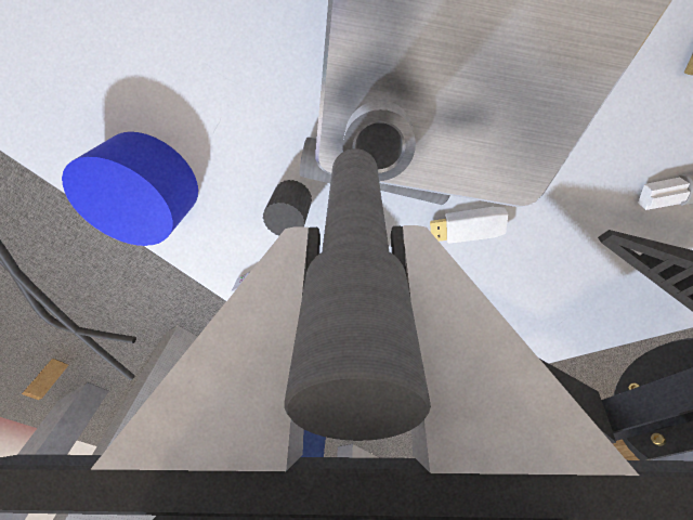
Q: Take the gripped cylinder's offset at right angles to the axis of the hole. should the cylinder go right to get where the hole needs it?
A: yes

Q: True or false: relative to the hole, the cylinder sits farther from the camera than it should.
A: True

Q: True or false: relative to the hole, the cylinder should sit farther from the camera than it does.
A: False

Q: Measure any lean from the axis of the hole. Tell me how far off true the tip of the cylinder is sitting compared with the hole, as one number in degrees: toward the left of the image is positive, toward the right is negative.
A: 3°

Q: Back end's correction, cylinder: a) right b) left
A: b

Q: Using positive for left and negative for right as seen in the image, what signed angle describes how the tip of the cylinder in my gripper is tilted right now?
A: 3°

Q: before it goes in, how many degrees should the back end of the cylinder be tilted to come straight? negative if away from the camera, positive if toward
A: -2°

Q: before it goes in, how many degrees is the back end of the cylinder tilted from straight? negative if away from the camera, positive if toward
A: +2°
